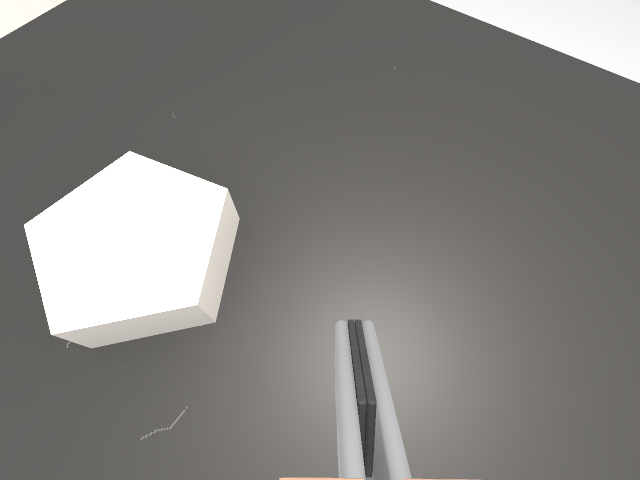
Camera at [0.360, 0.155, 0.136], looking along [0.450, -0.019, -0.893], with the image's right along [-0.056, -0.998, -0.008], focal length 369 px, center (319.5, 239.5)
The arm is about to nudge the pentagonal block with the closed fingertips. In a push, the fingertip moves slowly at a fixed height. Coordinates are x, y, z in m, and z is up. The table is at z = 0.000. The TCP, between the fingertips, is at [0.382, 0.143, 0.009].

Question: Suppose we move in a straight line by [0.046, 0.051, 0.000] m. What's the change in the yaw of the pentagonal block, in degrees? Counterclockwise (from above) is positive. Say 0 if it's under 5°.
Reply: 6
